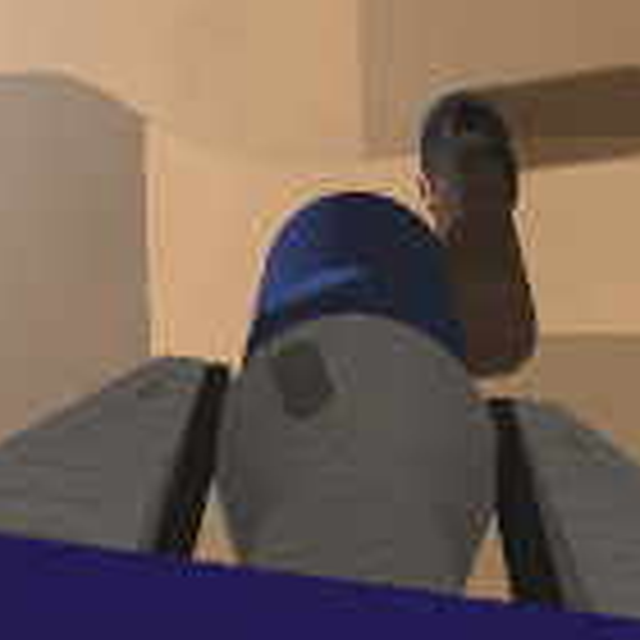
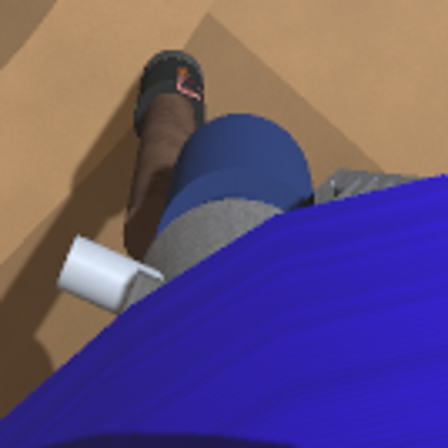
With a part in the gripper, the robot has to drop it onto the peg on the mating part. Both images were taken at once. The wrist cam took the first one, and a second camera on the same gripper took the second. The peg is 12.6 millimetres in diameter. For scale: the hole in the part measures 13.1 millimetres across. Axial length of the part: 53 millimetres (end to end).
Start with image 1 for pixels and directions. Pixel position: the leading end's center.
[357, 287]
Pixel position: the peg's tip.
[484, 324]
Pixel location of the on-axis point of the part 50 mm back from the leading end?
[353, 555]
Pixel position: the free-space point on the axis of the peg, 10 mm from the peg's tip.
[488, 359]
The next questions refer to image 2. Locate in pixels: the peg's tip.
[160, 234]
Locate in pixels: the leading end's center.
[241, 183]
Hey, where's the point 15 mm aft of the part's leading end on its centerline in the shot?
[240, 223]
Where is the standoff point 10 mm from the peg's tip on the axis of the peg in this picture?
[158, 262]
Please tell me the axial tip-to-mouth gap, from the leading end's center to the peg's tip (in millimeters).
1.1 mm
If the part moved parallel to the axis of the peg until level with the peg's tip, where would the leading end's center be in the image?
[241, 181]
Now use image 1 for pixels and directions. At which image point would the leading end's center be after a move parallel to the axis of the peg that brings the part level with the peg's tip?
[357, 284]
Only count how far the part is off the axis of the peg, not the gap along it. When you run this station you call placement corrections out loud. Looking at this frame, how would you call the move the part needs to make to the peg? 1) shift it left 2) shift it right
2
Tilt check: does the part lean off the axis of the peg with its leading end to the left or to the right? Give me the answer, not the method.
left
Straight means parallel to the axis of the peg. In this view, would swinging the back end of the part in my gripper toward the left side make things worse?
No
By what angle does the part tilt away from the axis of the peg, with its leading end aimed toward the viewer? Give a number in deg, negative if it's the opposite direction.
2
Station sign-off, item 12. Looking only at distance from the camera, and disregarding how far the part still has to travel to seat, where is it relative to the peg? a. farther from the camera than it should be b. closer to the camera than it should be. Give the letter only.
b
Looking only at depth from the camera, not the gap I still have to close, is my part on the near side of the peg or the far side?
It's on the near side.
